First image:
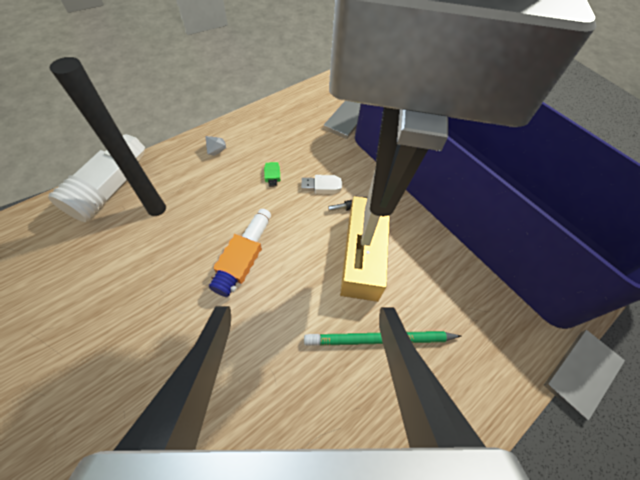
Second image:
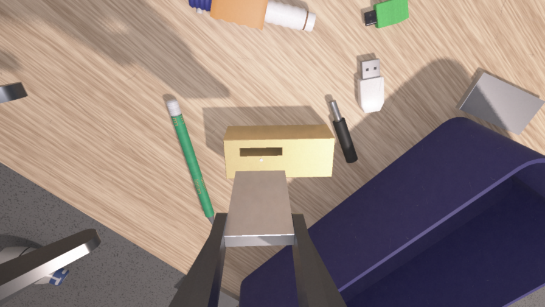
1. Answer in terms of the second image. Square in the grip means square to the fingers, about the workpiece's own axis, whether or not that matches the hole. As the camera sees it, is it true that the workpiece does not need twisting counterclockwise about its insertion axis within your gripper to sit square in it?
Yes
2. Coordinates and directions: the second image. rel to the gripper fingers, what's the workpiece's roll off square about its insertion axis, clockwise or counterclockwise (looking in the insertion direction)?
counterclockwise
